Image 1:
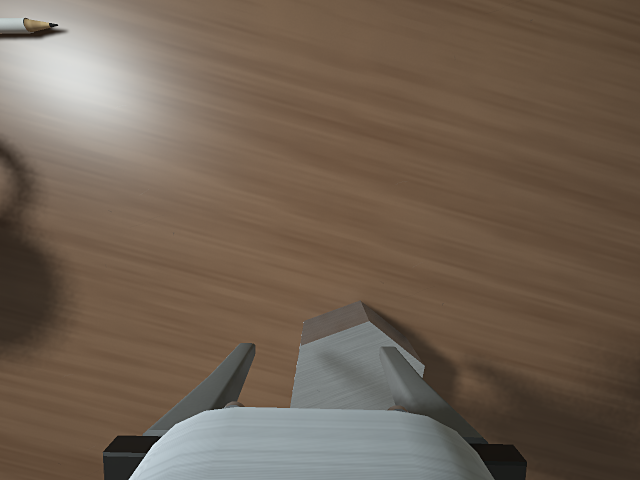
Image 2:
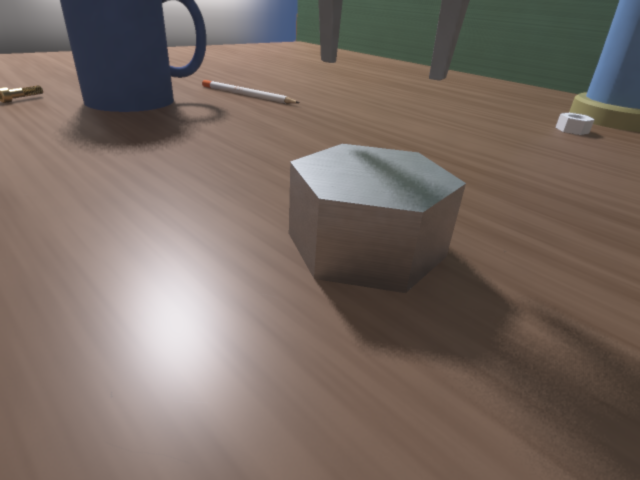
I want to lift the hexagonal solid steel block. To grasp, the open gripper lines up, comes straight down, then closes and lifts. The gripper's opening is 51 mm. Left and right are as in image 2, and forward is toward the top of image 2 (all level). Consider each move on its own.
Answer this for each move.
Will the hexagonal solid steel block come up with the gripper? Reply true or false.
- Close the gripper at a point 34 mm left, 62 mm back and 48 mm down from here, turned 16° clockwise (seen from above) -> false
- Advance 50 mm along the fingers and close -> false
